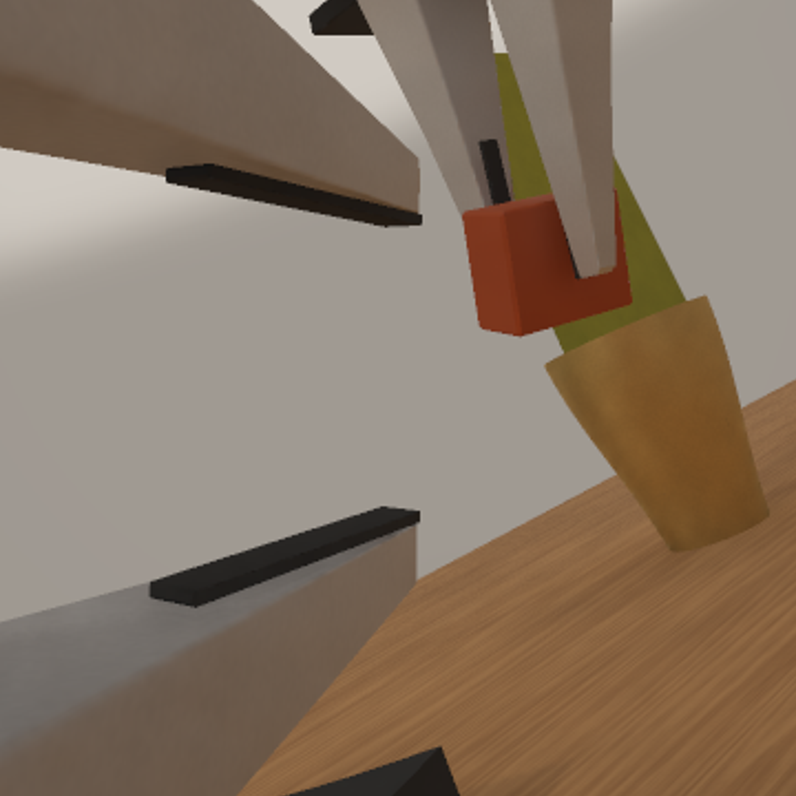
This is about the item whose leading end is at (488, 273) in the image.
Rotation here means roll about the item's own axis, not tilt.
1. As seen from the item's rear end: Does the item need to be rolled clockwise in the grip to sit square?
yes
